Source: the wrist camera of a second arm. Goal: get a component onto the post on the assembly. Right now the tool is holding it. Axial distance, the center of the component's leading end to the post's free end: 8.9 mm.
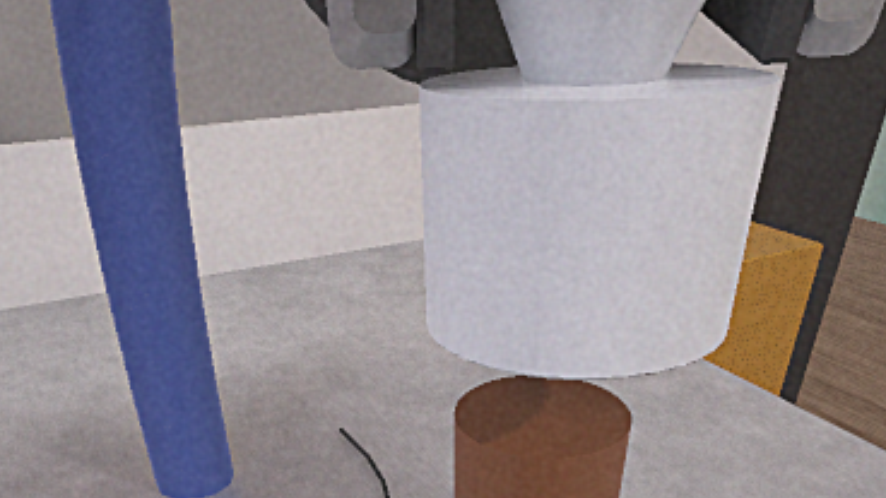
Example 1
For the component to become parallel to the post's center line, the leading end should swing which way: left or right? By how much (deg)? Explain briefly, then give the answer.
Leading end at (572, 322)
20 mm back along its center line: (595, 50)
If it were straight, that would be at (601, 50)
The difference has a component of 5.3 px left
At about 13.93 px/mm, that's 5.3 / 13.93 = 0.4 mm
Its back end leans asin(0.4 / 20) = 1° that way, so its leading end points right
Answer: left, 1°
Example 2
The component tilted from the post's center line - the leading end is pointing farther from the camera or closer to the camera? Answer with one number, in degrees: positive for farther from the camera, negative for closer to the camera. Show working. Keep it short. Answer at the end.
If it were straight, the component would be seen about 69° from end-on
It's seen about 71° from end-on
Its back end leans 71 - 69 = 2° farther from the camera, so its leading end points closer to the camera
Answer: -2
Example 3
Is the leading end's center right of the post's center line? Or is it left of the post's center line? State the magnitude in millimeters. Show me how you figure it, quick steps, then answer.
Leading end at (572, 322), post at (542, 412)
Gap along the axis ≈ 8.9 mm
Pushed straight on, it lands at (563, 412)
Its miss has a component of 21.2 px right
Scale that way ≈ 10.43 px/mm
Offset = 21.2 / 10.43 = 2.0 mm
Answer: right, 2.0 mm
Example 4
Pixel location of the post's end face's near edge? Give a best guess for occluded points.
(536, 457)
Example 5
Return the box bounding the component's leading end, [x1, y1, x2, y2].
[428, 277, 725, 381]
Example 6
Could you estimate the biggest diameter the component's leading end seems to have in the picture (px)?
298 px
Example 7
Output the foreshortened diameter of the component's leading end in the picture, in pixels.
104 px
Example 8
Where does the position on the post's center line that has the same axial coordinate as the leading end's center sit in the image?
(549, 322)
